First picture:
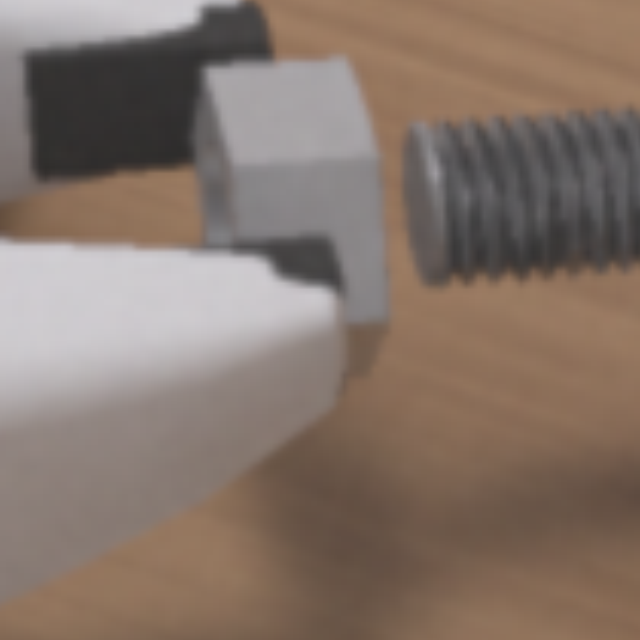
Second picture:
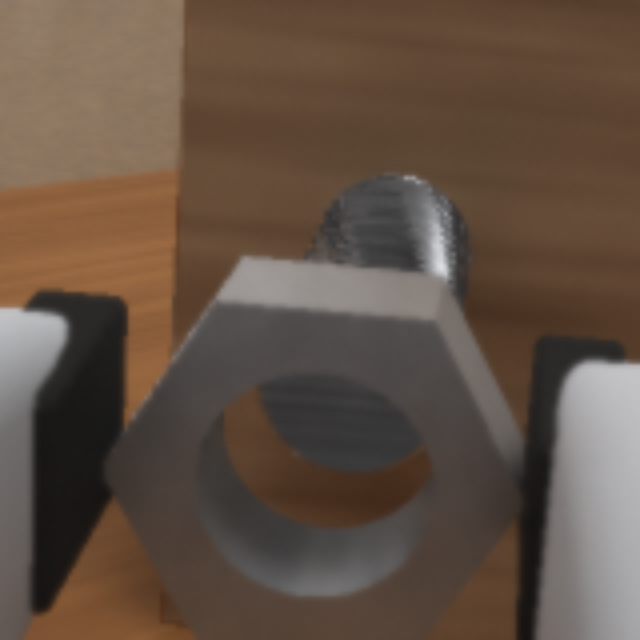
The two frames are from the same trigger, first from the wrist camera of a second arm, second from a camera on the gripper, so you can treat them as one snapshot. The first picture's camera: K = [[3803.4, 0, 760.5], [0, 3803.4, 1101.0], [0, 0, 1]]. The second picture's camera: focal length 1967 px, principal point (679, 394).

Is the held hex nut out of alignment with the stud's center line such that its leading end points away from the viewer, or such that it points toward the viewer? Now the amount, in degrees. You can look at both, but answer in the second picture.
0.0°
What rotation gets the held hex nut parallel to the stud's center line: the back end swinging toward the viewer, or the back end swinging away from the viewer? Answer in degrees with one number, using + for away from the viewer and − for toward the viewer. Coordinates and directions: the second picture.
0.0
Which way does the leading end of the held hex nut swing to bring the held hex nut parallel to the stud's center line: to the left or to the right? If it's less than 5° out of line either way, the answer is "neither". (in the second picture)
neither
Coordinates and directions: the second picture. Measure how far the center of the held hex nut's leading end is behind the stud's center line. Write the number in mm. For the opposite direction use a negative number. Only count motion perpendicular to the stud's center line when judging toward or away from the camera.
1.5
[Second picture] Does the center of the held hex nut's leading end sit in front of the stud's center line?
no
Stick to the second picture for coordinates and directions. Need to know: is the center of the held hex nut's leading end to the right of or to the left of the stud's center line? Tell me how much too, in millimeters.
left, 0.4 mm
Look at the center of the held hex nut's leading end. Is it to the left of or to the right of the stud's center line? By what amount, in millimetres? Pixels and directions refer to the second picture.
left, 0.4 mm
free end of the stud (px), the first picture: (417, 205)
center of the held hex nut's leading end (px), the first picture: (362, 219)
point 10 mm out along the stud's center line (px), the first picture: (277, 216)
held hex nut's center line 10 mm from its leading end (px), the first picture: (221, 230)
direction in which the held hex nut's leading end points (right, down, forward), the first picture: [0.96, -0.13, 0.24]
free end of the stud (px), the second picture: (353, 385)
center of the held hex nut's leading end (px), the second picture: (333, 426)
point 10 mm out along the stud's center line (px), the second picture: (337, 438)
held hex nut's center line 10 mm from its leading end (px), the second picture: (315, 485)
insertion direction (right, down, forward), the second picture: [-0.07, -0.29, 0.95]
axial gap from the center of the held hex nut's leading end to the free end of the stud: 3.8 mm
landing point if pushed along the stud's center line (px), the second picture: (339, 407)
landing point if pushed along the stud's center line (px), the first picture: (414, 215)
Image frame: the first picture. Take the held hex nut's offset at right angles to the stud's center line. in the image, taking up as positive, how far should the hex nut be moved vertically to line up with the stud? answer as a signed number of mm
+0.7 mm
